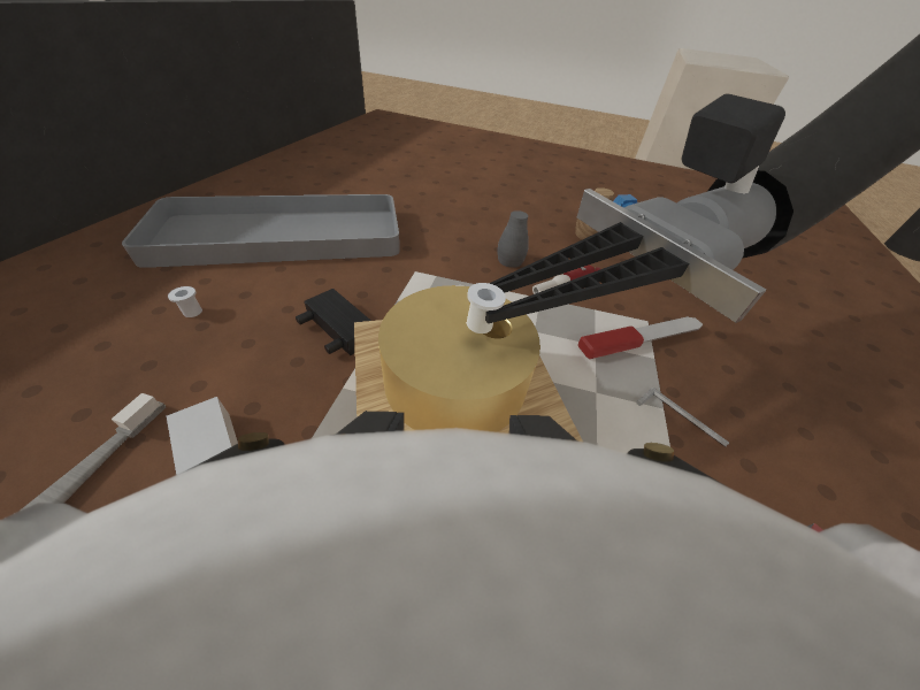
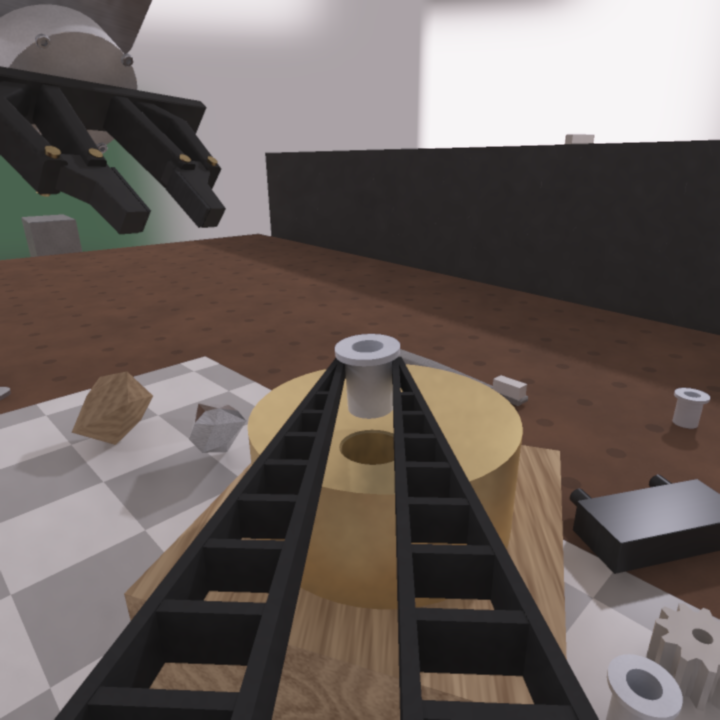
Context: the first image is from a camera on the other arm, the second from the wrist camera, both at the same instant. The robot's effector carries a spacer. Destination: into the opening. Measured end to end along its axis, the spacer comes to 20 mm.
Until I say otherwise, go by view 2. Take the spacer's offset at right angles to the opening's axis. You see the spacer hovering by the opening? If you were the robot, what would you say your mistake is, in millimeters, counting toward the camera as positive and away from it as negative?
-11.8 mm
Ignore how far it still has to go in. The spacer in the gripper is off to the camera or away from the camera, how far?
Away from the camera, 11.8 mm.
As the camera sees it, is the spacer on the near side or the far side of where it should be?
the far side
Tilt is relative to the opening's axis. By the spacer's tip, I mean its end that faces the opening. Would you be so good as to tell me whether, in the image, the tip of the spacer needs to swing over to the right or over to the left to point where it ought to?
It needs to swing 2° over to the left.
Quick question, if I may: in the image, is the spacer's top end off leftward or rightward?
It is off 2° leftward.
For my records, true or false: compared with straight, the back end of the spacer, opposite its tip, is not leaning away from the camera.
True
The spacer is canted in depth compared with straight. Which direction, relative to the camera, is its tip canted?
Away from the camera
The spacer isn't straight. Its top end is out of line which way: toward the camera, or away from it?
toward
